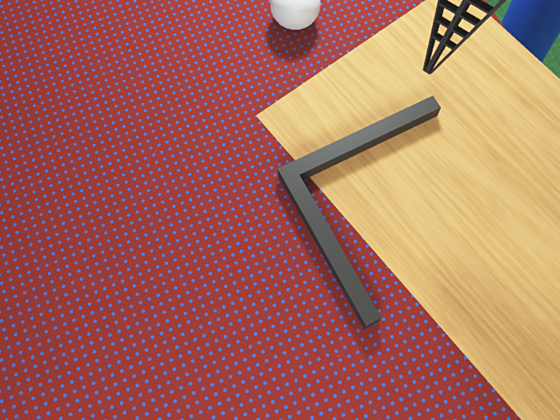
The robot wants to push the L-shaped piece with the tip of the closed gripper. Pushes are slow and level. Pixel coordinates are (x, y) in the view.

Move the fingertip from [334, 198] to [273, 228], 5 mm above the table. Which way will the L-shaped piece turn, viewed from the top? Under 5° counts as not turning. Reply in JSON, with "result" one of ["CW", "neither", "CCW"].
{"result": "neither"}
